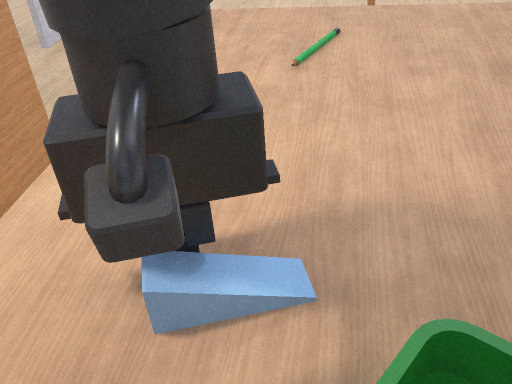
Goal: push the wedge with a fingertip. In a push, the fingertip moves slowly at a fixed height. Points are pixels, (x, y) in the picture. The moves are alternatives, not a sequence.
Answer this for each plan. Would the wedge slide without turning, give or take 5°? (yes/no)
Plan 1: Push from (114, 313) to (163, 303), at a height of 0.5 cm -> yes
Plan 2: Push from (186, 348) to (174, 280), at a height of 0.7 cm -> no
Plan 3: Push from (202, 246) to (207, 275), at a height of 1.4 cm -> yes
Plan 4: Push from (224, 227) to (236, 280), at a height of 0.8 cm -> no
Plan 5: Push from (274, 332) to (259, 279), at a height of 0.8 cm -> no
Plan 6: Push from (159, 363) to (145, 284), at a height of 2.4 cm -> no
